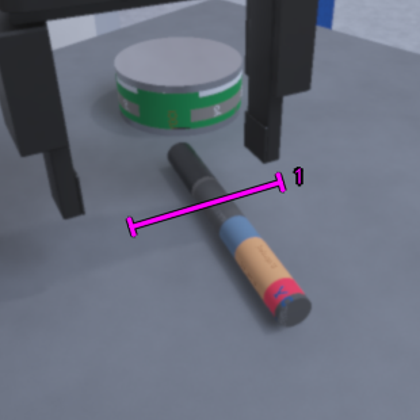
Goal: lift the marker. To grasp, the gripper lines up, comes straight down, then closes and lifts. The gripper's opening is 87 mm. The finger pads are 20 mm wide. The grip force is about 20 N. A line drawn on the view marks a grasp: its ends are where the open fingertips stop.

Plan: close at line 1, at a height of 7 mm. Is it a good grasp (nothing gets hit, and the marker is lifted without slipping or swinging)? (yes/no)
yes
